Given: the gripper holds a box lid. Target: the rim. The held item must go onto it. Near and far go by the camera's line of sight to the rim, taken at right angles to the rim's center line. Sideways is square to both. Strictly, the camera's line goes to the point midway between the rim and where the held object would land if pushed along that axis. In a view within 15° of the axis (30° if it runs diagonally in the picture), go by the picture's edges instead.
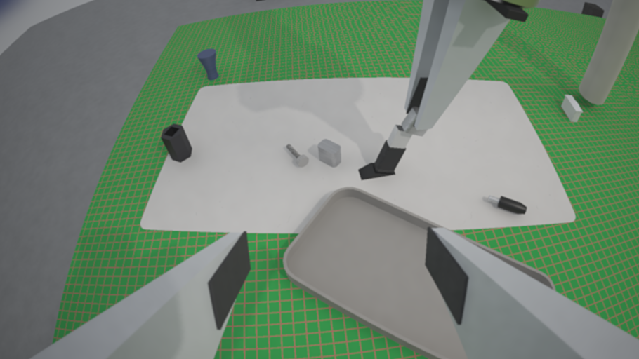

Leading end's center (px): (412, 129)
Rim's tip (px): (404, 128)
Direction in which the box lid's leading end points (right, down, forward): [-0.39, 0.62, 0.68]
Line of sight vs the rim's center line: 59°
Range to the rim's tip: 29.6 cm
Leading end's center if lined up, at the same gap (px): (405, 126)
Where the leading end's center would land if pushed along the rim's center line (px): (411, 131)
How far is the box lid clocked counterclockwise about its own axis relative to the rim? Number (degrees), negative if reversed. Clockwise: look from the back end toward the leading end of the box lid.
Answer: 2
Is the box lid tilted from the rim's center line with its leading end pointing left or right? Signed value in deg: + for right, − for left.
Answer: -8
